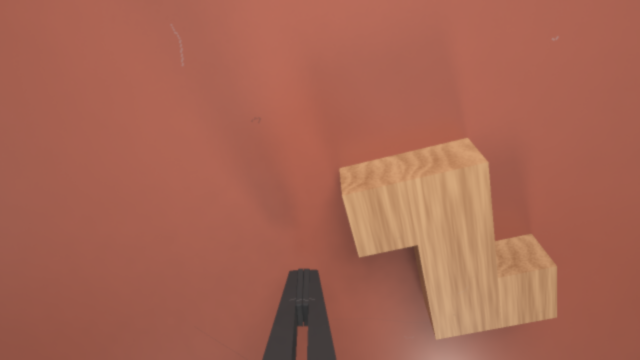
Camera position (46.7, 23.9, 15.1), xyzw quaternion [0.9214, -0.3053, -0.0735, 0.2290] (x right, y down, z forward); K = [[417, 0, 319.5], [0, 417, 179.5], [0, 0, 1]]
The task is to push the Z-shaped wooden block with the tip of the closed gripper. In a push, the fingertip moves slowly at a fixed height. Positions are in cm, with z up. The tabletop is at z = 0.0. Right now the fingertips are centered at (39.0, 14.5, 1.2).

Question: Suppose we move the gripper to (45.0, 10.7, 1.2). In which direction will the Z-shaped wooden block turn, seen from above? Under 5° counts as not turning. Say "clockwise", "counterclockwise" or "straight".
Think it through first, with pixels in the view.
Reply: The push goes from (304, 278) to (469, 268).
In the view, it goes mostly right.
The center of mass is at (450, 244).
The push's line passes below the center of mass.
Pushing right, below the center of mass, turns it counterclockwise.
Answer: counterclockwise

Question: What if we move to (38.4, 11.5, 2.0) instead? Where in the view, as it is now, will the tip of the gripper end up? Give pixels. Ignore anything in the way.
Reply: (332, 338)

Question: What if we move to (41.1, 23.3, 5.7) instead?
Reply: (146, 135)
